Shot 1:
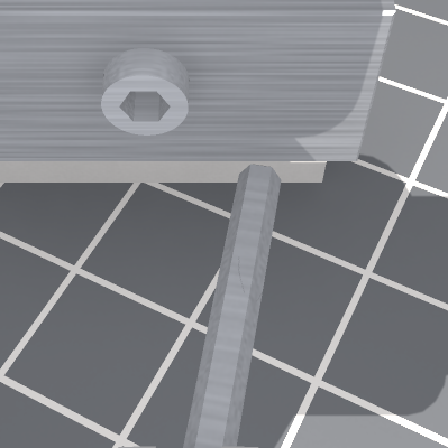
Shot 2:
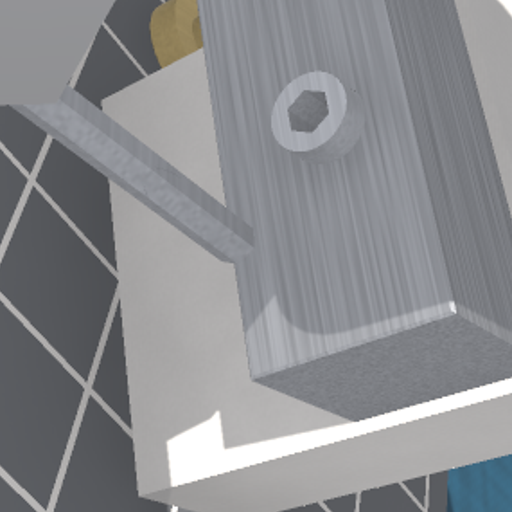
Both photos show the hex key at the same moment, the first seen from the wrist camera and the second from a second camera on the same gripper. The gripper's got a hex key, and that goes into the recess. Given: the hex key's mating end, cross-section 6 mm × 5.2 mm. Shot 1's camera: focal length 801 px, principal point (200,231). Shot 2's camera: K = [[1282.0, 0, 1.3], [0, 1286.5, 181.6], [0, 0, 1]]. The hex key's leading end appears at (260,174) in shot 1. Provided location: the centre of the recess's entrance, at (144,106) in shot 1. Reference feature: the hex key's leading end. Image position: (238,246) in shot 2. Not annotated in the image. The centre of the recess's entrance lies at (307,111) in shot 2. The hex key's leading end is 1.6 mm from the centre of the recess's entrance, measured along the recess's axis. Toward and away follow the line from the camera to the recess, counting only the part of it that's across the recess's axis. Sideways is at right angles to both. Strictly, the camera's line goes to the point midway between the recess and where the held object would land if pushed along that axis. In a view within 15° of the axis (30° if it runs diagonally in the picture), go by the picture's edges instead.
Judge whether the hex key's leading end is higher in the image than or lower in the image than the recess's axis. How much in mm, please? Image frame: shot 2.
20 mm lower
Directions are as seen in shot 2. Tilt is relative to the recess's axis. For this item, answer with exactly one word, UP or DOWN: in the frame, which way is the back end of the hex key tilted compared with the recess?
UP
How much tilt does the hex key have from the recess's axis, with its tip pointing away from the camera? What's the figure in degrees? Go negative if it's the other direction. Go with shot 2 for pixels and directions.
-9
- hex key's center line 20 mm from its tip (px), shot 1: (237,297)
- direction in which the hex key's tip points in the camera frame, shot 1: [0.19, -0.82, 0.54]
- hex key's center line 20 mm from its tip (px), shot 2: (141,172)
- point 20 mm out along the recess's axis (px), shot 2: (219,51)
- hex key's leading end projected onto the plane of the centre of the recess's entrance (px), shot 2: (245,249)
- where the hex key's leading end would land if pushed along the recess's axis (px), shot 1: (260,166)
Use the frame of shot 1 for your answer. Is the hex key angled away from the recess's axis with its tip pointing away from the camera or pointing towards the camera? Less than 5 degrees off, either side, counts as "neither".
neither
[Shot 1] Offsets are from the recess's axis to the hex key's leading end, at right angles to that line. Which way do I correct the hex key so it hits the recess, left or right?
left
